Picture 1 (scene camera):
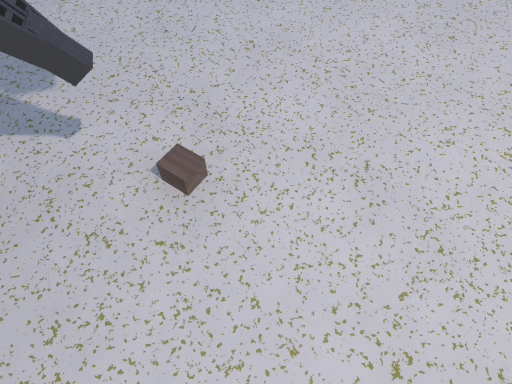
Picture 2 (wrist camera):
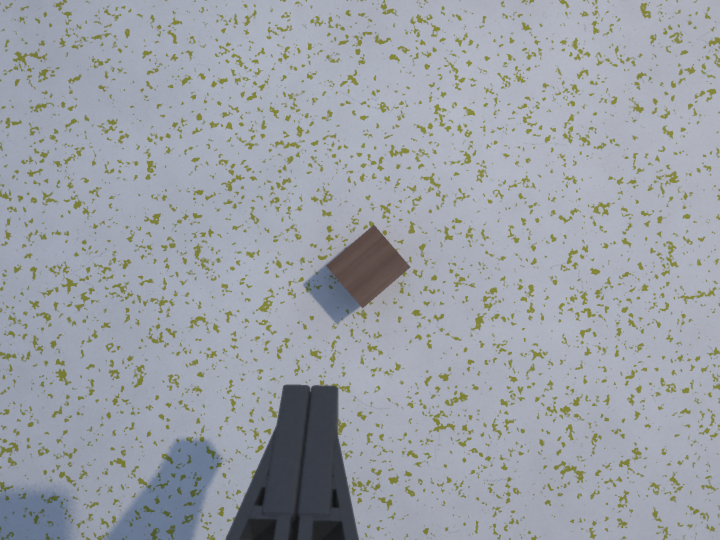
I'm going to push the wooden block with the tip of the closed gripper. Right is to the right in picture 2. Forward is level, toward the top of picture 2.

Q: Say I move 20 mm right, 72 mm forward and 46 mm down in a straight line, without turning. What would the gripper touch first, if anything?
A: Nothing
